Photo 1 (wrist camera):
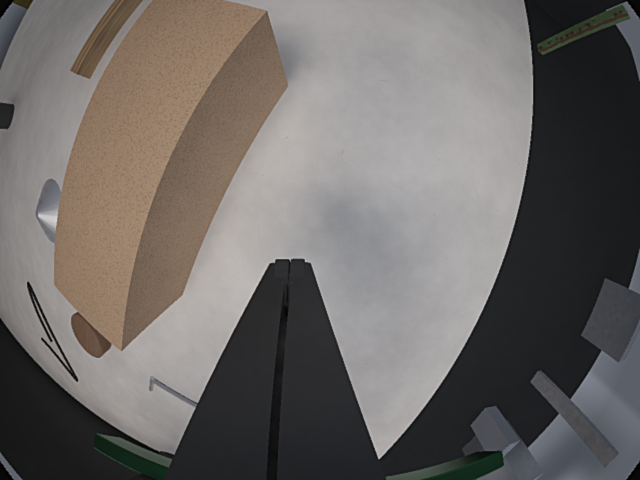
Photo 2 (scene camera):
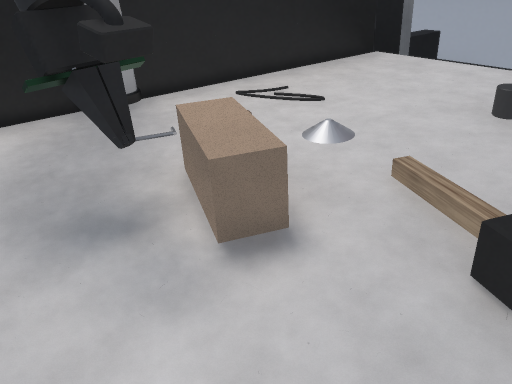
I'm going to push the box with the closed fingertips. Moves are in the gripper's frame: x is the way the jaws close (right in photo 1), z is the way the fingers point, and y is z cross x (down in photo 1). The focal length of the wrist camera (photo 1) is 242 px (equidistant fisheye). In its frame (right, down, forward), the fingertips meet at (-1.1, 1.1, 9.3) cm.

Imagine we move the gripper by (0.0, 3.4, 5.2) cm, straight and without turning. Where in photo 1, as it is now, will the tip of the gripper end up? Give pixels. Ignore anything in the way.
(301, 236)

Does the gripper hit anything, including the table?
No.
